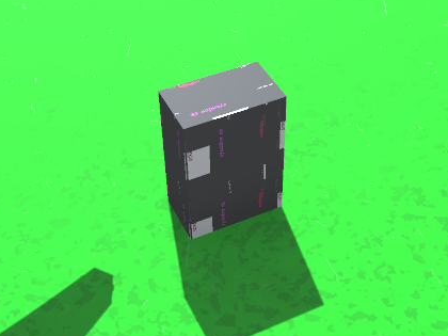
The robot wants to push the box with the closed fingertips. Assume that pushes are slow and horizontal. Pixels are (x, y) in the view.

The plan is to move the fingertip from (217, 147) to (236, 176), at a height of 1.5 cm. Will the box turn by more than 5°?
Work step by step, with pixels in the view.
In the view, it goes mostly down.
The center of mass is at (223, 152). Projected to the push's height, it's at (224, 188).
The push's line passes right of the center of mass.
Pushing down, right of the center of mass, turns it clockwise.
Answer: Yes
